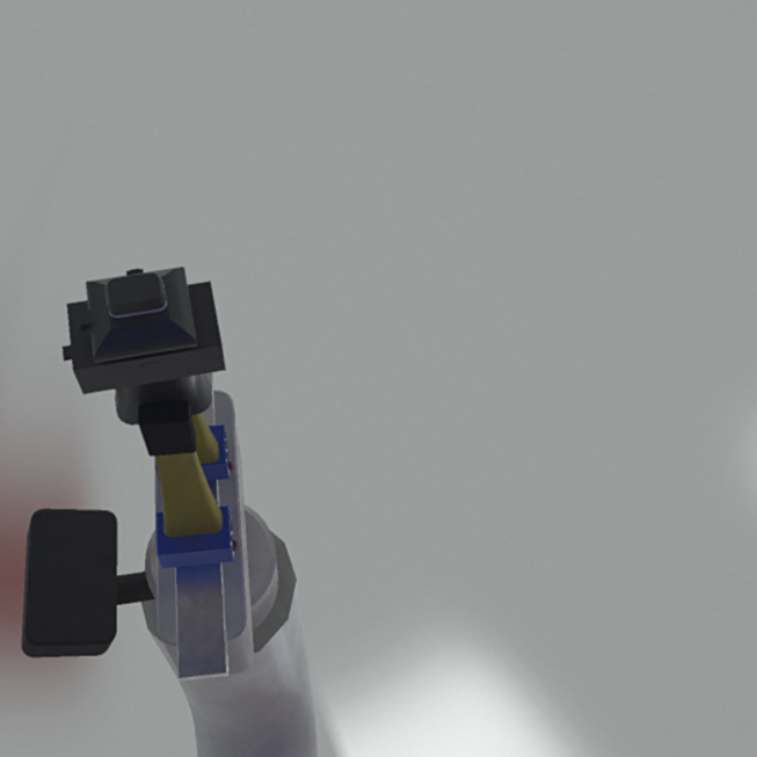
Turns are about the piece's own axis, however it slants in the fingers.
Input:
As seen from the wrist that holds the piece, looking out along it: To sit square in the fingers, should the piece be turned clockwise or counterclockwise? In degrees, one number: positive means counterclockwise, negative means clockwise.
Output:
6
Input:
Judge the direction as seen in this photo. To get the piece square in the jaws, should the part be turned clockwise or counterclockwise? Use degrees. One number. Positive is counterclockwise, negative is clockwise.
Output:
-6
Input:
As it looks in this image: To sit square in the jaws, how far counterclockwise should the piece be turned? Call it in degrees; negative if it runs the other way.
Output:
-6
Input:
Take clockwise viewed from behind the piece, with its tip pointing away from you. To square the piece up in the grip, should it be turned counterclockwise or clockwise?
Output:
Counterclockwise
